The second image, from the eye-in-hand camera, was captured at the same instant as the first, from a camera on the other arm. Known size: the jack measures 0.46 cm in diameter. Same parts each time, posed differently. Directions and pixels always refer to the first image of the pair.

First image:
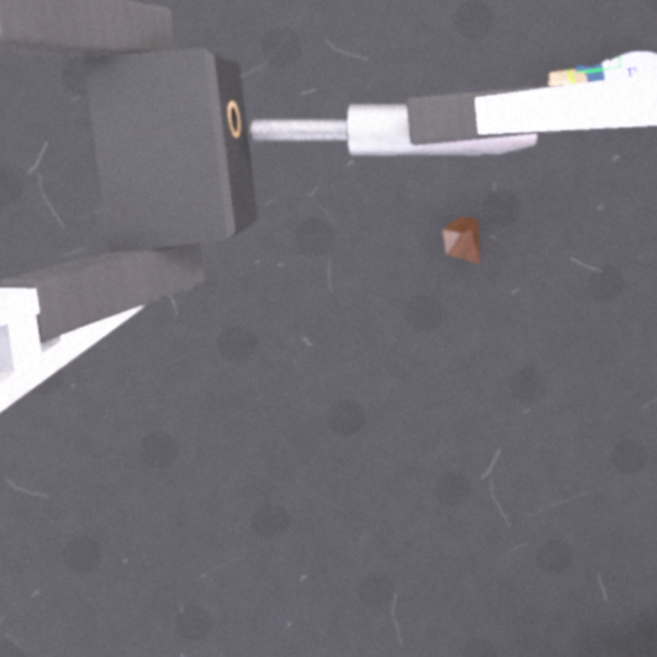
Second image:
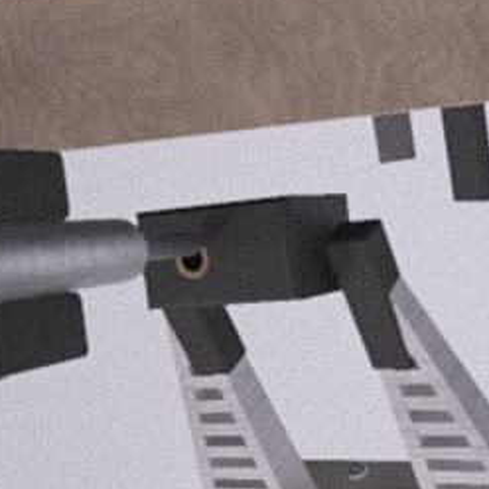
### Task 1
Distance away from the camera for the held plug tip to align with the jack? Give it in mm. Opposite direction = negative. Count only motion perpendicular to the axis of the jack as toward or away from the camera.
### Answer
-2.6
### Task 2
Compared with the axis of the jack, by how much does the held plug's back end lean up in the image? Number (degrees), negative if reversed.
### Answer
-5
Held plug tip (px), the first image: x=251, y=130
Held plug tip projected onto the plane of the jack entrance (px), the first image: x=239, y=131
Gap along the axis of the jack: 2.0 mm

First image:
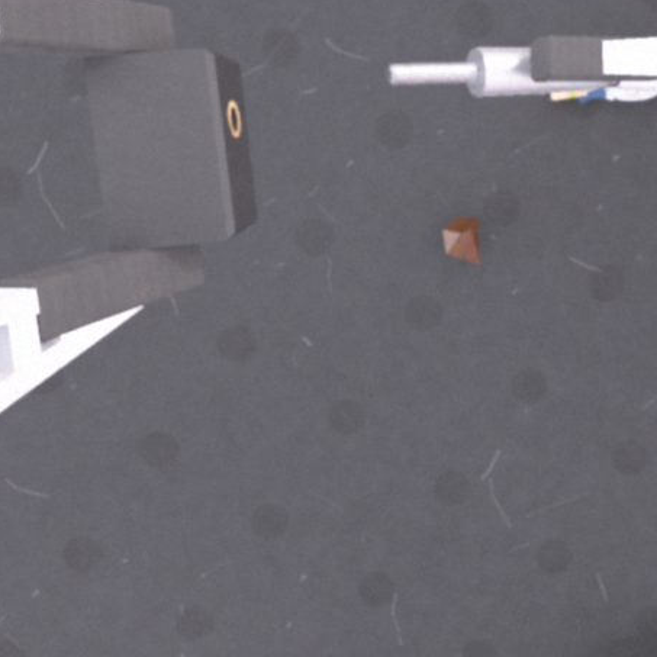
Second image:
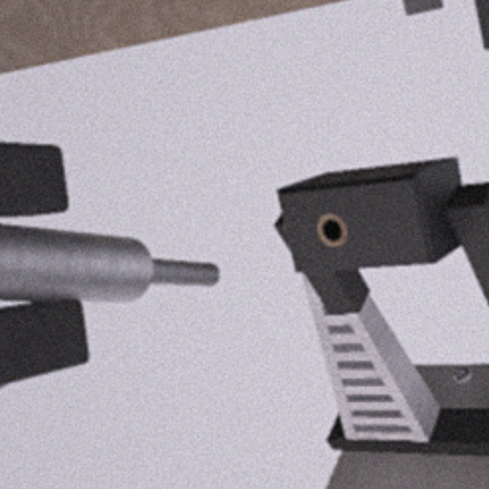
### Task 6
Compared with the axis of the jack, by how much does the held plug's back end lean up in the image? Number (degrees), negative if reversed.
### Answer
-2
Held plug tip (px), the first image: x=389, y=74
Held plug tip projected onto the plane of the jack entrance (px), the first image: x=230, y=87
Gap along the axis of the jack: 28.2 mm

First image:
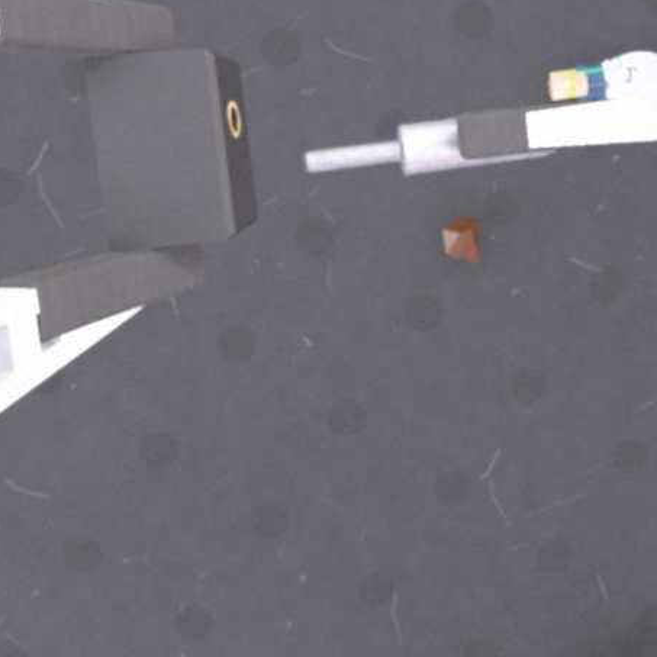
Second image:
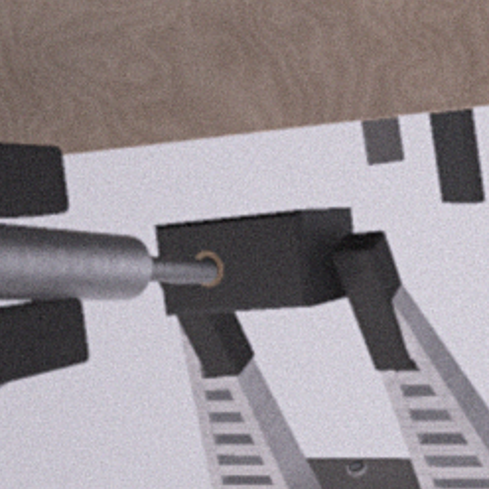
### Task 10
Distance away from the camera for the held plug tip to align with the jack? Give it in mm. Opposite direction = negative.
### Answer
0.0
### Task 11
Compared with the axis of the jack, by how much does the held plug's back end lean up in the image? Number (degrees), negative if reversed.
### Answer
1
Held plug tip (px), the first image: x=304, y=162
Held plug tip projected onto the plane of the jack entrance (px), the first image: x=240, y=168
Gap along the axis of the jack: 11.3 mm

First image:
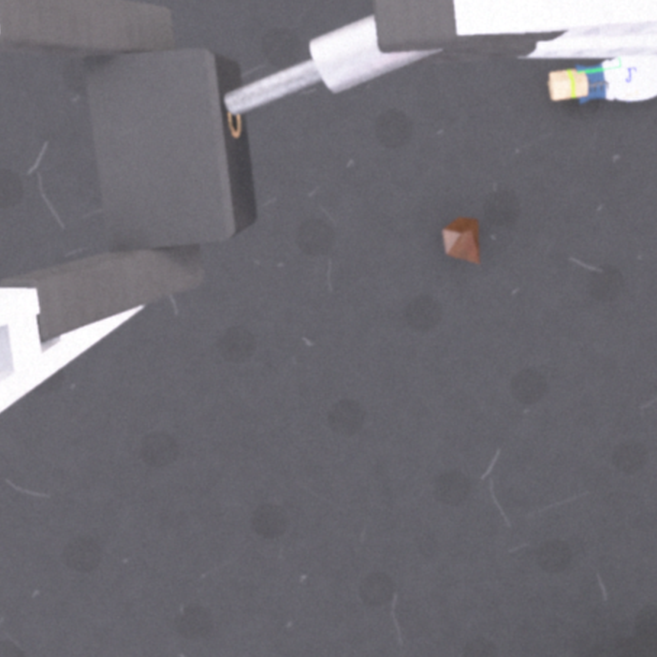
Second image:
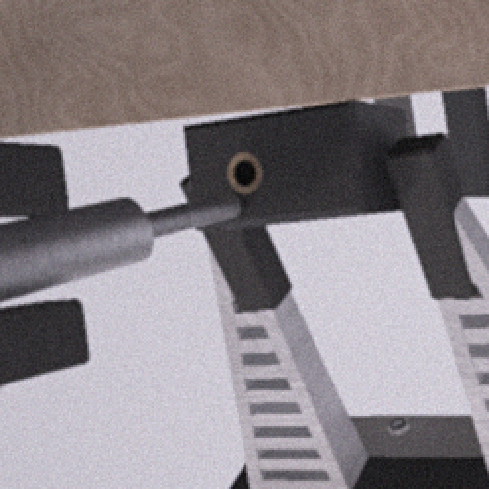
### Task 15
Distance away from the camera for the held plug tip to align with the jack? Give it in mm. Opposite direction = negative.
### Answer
4.6
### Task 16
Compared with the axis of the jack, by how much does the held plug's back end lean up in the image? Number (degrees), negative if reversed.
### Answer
17
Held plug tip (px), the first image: x=228, y=105
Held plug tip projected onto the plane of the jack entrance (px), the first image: x=224, y=106
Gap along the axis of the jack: 0.6 mm

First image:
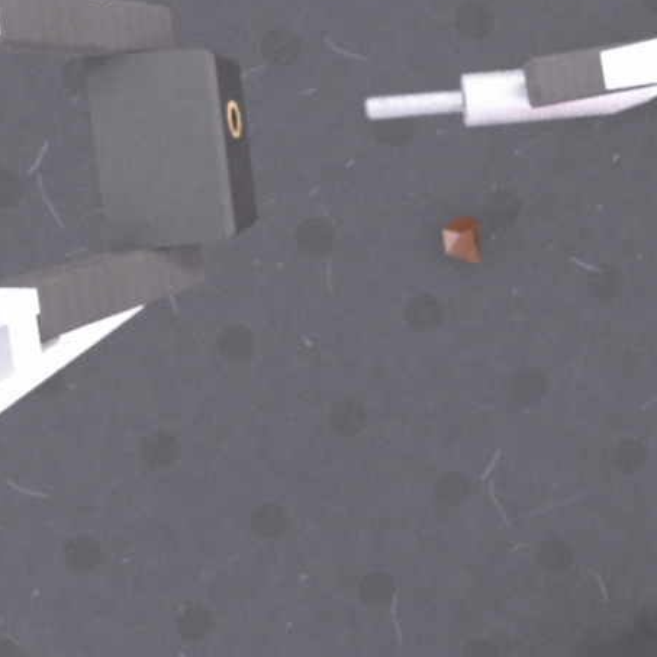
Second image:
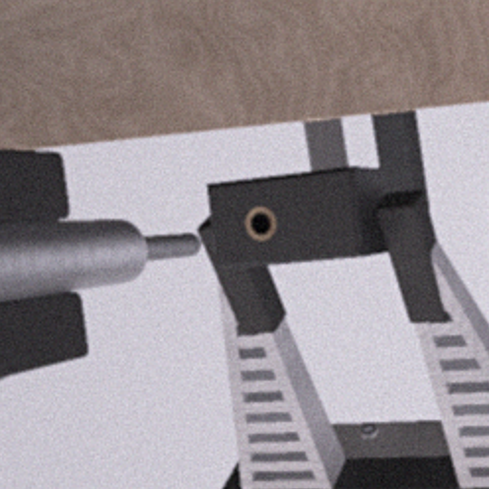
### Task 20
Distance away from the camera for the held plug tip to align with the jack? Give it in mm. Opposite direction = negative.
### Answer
2.8
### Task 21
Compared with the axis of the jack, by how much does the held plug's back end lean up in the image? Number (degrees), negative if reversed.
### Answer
0
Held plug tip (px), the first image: x=365, y=109
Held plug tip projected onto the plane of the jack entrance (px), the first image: x=229, y=120
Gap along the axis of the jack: 23.5 mm

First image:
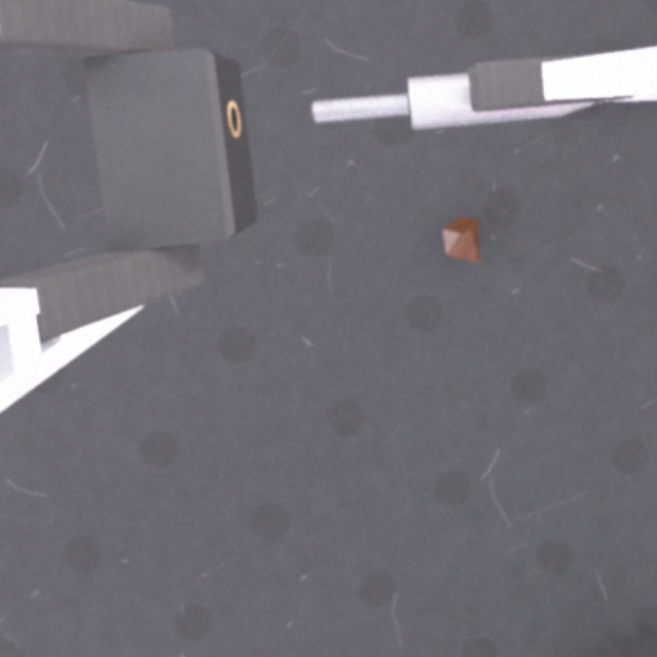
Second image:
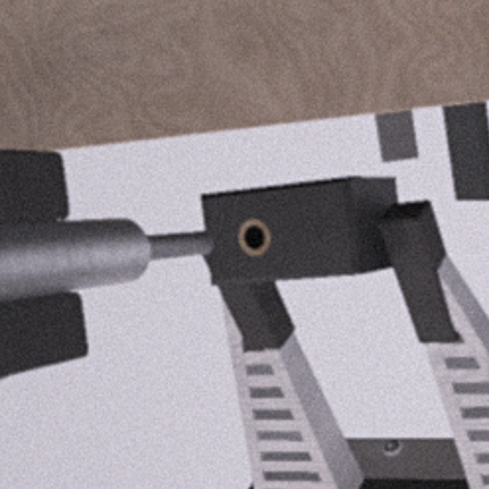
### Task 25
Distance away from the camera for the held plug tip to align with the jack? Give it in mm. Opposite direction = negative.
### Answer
0.0
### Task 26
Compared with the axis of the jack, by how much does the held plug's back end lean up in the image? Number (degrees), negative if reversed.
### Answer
0
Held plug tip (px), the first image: x=311, y=112
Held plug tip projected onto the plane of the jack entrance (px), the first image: x=234, y=119
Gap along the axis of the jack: 13.6 mm
